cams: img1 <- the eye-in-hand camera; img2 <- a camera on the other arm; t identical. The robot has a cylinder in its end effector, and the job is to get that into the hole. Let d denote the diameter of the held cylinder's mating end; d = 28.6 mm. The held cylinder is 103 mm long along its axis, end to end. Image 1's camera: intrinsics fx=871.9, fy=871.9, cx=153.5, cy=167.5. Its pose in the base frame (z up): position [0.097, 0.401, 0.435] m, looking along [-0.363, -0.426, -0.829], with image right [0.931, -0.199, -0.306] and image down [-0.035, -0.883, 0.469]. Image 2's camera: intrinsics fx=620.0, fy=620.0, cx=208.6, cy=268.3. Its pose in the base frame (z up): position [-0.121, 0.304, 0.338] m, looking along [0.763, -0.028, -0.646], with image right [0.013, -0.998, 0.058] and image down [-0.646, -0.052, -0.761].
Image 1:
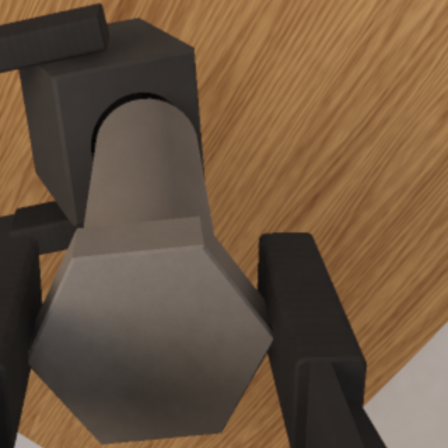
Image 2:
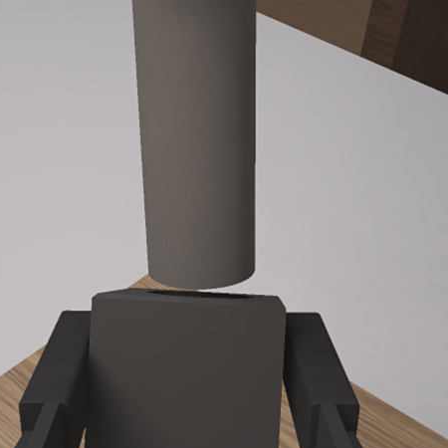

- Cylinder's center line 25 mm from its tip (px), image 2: [199, 177]
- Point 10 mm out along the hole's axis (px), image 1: [151, 151]
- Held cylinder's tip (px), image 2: [201, 269]
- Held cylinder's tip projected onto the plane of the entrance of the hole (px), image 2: [200, 294]
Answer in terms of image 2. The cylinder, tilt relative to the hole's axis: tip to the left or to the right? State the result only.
Right
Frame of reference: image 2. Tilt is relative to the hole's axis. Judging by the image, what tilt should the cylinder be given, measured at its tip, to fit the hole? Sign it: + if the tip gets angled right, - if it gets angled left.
-4°
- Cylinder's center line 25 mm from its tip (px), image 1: [147, 180]
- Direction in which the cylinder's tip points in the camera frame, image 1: [-0.01, -0.36, 0.93]
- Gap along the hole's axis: 6.8 mm
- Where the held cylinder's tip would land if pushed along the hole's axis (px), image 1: [138, 140]
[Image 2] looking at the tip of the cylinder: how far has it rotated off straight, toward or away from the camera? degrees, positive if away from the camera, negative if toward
+20°
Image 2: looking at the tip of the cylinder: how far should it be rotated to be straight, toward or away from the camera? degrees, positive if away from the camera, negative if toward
-20°
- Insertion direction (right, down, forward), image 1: [-0.36, -0.34, 0.87]
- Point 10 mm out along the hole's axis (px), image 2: [202, 257]
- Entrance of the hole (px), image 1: [138, 140]
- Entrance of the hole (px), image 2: [200, 294]
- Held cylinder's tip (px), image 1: [147, 147]
